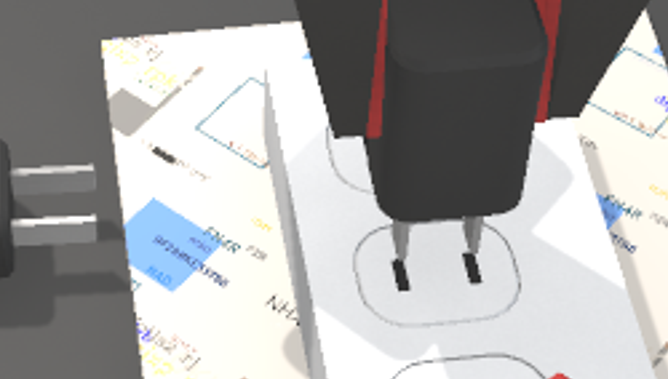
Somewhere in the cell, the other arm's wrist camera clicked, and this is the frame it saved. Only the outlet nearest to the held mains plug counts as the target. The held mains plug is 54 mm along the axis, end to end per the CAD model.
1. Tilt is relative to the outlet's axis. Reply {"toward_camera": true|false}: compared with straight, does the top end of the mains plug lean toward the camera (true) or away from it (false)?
{"toward_camera": false}

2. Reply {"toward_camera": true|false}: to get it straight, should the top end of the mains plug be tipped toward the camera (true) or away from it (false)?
{"toward_camera": true}

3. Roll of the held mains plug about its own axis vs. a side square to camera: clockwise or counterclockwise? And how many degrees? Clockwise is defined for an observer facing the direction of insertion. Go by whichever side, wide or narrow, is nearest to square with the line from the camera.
16.4 degrees counterclockwise

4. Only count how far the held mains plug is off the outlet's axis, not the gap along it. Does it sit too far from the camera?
Yes.

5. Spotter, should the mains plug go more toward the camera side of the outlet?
Yes
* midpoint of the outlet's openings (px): (436, 271)
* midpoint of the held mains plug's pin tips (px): (434, 244)
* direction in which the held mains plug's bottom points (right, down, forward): [0.04, 0.65, 0.76]
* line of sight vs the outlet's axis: 37.5 degrees
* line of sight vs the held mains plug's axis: 41.0 degrees
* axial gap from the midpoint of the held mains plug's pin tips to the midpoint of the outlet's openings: 2.7 mm
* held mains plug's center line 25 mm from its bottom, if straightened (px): (448, 152)
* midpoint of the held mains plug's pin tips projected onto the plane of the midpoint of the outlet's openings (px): (433, 253)
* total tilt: 2.8 degrees
